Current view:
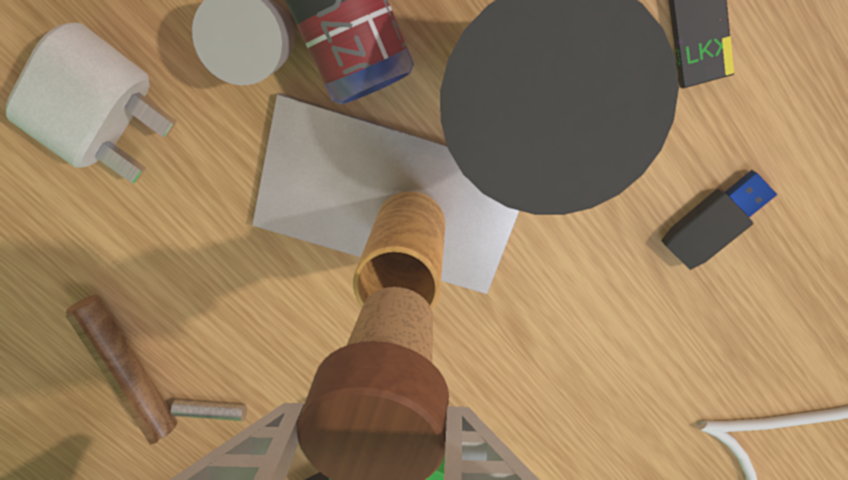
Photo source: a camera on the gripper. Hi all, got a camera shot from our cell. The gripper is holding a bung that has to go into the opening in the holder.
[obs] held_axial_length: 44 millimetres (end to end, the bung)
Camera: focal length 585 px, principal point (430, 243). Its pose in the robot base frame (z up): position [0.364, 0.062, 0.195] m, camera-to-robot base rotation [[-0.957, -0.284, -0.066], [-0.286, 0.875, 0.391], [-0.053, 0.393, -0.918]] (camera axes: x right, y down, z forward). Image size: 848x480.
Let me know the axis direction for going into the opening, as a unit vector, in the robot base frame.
[0.00, 0.00, -1.00]
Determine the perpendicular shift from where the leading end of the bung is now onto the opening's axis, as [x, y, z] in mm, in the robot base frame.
[2.1, -0.7, 0.0]
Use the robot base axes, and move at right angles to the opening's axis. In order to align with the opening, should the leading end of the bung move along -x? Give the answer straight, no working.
no
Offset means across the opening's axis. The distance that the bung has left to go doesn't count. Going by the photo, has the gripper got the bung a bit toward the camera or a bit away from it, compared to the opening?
A bit away from the camera, 1 mm.
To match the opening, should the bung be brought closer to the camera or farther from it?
Closer
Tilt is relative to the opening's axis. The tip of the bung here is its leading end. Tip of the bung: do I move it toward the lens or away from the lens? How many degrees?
Away from the lens, 8°
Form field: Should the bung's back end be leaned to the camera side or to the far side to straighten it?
The back end should be leaned 8° to the camera side.
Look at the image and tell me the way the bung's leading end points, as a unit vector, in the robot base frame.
[0.01, -0.14, -0.99]
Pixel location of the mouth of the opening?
(396, 287)
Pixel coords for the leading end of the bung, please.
(397, 316)
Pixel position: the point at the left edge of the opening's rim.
(357, 279)
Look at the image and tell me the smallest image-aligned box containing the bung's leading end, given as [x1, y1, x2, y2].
[361, 287, 433, 344]
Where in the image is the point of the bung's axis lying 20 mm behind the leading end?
(386, 367)
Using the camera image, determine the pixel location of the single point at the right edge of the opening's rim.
(434, 295)
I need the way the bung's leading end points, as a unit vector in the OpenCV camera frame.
[0.08, -0.51, 0.86]
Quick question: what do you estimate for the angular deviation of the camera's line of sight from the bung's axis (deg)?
39 deg
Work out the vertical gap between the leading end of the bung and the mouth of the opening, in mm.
15 mm
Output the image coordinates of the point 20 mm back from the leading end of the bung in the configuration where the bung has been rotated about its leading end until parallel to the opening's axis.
(388, 359)
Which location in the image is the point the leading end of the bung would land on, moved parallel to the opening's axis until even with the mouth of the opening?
(402, 291)
